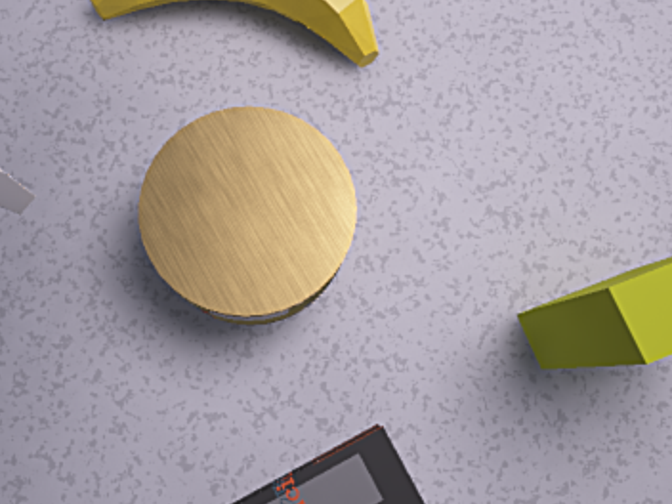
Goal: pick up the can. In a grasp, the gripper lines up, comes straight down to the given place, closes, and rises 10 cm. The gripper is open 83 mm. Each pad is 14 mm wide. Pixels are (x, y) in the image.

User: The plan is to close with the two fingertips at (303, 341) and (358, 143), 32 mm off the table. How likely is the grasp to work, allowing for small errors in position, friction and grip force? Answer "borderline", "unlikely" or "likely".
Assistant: unlikely
